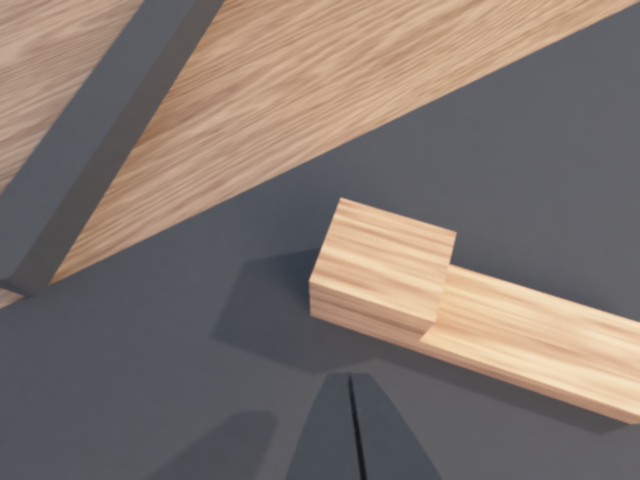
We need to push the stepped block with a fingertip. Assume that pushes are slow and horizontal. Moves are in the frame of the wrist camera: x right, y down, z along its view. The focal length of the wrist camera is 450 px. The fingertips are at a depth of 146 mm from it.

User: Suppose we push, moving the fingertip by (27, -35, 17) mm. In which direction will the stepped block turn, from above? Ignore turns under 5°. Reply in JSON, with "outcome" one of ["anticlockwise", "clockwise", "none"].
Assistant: {"outcome": "clockwise"}

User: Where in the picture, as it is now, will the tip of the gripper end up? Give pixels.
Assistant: (418, 265)

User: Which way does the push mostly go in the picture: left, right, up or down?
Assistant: up

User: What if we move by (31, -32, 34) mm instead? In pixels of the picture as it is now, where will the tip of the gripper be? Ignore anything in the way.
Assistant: (421, 272)

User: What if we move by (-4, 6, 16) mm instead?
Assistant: (334, 379)

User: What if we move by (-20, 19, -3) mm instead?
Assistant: (286, 440)

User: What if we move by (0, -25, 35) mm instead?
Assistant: (342, 288)

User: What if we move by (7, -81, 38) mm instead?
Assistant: (359, 150)

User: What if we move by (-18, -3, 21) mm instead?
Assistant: (295, 352)
